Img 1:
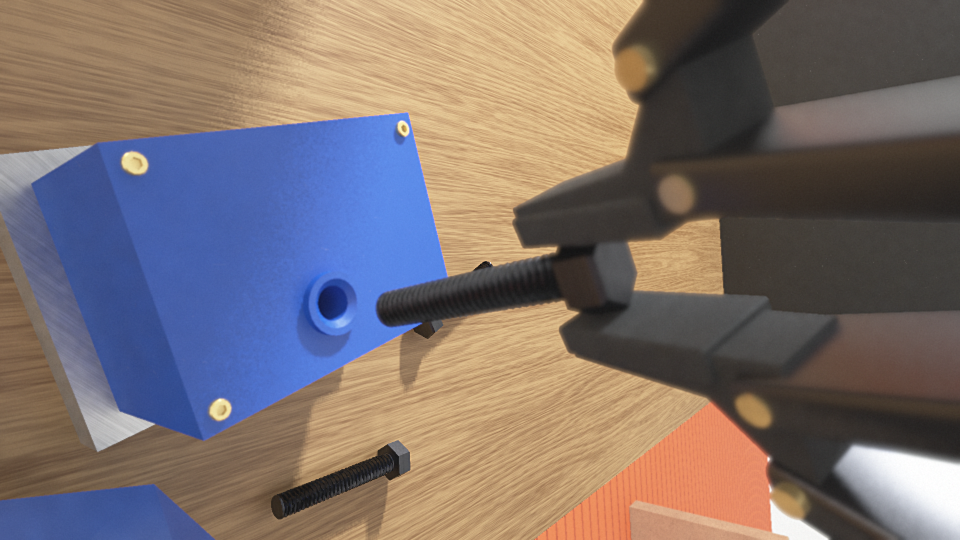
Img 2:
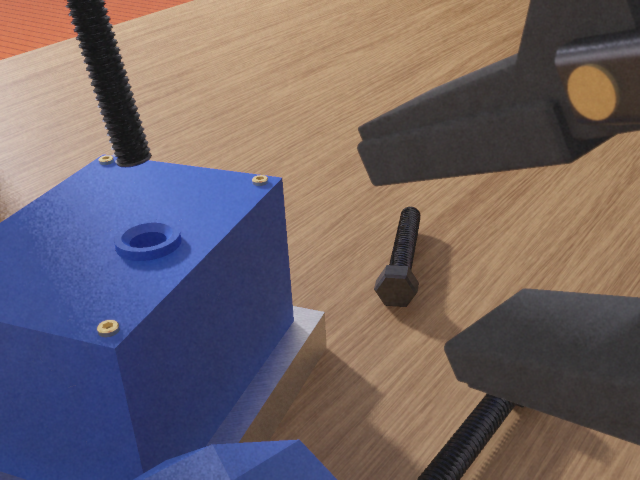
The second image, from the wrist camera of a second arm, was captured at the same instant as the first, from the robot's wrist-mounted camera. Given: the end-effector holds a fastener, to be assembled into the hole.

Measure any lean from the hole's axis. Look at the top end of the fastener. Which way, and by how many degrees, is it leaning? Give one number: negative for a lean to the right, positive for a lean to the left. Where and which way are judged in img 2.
+6°
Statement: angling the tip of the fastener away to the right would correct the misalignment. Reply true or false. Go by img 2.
false
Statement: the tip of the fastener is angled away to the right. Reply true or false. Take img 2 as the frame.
true
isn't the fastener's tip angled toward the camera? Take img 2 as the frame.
yes
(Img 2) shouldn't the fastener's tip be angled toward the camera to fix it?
no
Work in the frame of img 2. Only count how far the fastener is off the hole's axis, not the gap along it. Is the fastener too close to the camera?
Yes.
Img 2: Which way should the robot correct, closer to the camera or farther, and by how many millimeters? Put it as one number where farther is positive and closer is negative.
+2.0 mm
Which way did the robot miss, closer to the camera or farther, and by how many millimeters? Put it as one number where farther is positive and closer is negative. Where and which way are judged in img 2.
-2.0 mm
